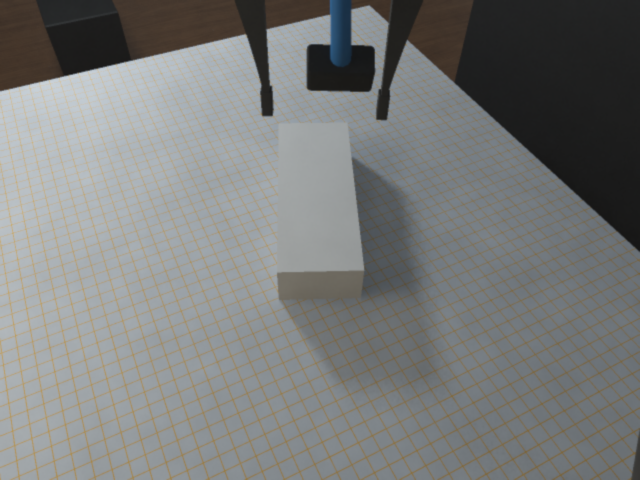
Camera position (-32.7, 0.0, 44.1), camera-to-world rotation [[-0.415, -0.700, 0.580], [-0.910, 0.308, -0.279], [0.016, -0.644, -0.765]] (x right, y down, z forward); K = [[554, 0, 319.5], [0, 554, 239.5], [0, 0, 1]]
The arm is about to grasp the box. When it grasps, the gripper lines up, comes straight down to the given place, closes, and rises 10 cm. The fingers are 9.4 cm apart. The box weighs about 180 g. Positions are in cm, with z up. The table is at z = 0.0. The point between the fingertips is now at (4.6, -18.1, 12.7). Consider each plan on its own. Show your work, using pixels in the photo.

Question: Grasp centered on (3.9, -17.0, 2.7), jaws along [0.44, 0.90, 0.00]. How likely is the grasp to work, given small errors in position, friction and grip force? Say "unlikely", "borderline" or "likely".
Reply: Open fingertips: (271, 198) and (361, 201)
Their height above the table: 2.7 cm
Way in: clear.
The fingers overlap it by 1.7 cm from their tips.
Width at the pads: 7.8 cm
Once gripped, the pads press on it head-on.
Weight: about 180 g
Center of mass: (316, 203), 0.1 cm horizontally from the middle of where it's gripped
The pads can hold that.
Answer: likely

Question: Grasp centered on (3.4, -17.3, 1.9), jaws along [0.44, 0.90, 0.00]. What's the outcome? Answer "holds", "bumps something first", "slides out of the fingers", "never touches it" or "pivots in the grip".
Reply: Open fingertips: (276, 205) and (365, 208)
Their height above the table: 1.9 cm
Way in: clear.
The fingers overlap it by 2.5 cm from their tips.
Width at the pads: 7.8 cm
Once gripped, the pads press on it head-on.
Weight: about 180 g
Center of mass: (316, 203), 0.3 cm horizontally from the middle of where it's gripped
The pads can hold that.
Answer: holds

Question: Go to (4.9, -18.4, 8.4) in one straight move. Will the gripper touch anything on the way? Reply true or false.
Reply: Path of the gripper's tip: (324, 114) to (325, 147)
Height above the table: 12.7 cm to 8.4 cm
Nothing is in the way.
Answer: false

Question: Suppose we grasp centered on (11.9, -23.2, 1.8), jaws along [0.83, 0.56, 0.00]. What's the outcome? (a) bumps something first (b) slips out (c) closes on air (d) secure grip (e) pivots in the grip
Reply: Open fingertips: (302, 130) and (372, 158)
Their height above the table: 1.8 cm
Way in: clear.
The fingers overlap it by 2.6 cm from their tips.
They meet a corner or a slope.
That's too steep for friction to hold.
Answer: b

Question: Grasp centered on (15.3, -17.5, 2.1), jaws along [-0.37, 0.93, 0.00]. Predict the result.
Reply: Open fingertips: (250, 156) and (308, 120)
Their height above the table: 2.1 cm
Way in: clear.
The fingers overlap it by 2.2 cm from their tips.
They only catch its edge, so the first finger pushes it aside.
Answer: A finger catches its edge, and pushes it aside.

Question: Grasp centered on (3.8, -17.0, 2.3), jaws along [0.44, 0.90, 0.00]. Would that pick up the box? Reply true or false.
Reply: Open fingertips: (271, 201) and (361, 204)
Their height above the table: 2.3 cm
Way in: clear.
The fingers overlap it by 2.1 cm from their tips.
Width at the pads: 7.8 cm
Once gripped, the pads press on it head-on.
Weight: about 180 g
Center of mass: (316, 203), 0.1 cm horizontally from the middle of where it's gripped
The pads can hold that.
Answer: true

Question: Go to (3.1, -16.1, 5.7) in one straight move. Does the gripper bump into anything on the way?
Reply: Path of the gripper's tip: (324, 114) to (311, 185)
Height above the table: 12.7 cm to 5.7 cm
Nothing is in the way.
Answer: No
